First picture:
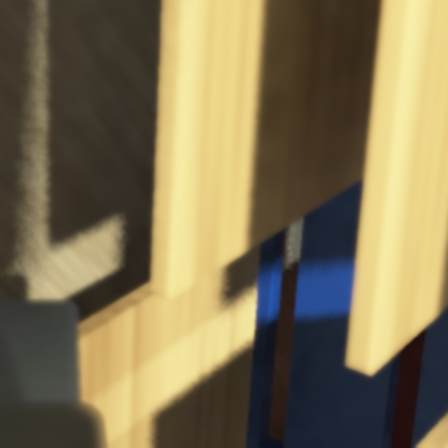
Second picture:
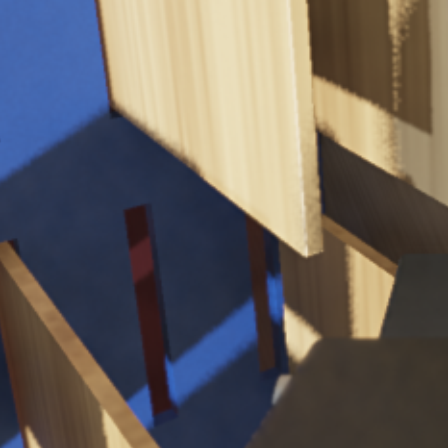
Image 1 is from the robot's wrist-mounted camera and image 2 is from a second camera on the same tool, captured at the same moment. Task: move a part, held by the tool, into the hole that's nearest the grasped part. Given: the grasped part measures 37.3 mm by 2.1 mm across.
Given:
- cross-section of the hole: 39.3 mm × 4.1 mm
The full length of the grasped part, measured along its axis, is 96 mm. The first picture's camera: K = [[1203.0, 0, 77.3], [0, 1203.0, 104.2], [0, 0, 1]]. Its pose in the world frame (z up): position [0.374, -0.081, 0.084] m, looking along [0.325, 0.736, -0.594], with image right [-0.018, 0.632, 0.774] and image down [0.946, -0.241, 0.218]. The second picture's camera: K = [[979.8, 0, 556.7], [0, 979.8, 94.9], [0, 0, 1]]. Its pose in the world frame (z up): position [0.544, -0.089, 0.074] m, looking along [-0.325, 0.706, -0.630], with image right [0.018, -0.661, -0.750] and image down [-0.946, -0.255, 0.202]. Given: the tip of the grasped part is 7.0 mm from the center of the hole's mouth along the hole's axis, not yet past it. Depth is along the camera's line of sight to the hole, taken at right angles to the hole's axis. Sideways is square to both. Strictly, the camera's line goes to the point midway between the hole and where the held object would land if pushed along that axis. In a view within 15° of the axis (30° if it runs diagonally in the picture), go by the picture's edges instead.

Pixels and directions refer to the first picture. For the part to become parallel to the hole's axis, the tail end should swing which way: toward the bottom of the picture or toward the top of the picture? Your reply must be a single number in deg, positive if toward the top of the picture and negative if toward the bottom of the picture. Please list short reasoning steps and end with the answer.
Tip at [246, 350]
20 mm back along its center line: [161, 413]
If it were straight, that would be at [161, 413]
The difference has a component of 0.0 px toward the bottom of the picture
At about 8.27 px/mm, that's 0.0 / 8.27 = 0.0 mm
Its tail end leans asin(0.0 / 20) = 0° that way
Final answer: 0

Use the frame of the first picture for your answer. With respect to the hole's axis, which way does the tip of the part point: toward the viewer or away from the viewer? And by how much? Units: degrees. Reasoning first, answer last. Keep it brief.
If it were straight, the part would be seen about 41° from end-on
It's seen about 41° from end-on
Its tail end leans 41 - 41 = 0°
Final answer: 0 degrees

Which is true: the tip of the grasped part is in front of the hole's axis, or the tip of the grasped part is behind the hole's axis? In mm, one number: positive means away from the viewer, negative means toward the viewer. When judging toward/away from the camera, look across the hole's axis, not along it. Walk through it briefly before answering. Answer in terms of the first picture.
The first picture: tip at [246, 350], hole at [280, 331]
The second picture: tip at [288, 293], hole at [263, 280]
Let g be the gap along the axis, d the offset away from the first picture's camera, and s the offset downward in the first picture
s ≈ -0.6 mm
In the first picture it looks 5.2 mm out along the axis: 0.63 g + 0.77 d = 5.2
In the second picture it looks -1.1 mm across the axis (down is positive): -0.97 d + 0.24 s = -1.1
Solving: g = 7.0 mm, d = 1.0 mm
Final answer: 1.0
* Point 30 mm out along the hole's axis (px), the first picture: [155, 424]
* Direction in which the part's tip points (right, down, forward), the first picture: [0.63, -0.24, 0.74]
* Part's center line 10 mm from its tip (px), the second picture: [317, 318]
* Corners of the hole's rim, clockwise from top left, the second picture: [241, 178], [265, 171], [282, 374], [261, 383]
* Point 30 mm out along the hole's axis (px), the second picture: [353, 358]
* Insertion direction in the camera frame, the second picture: [-0.66, -0.25, 0.71]
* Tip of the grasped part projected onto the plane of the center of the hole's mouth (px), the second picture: [269, 276]
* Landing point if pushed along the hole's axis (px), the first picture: [272, 330]
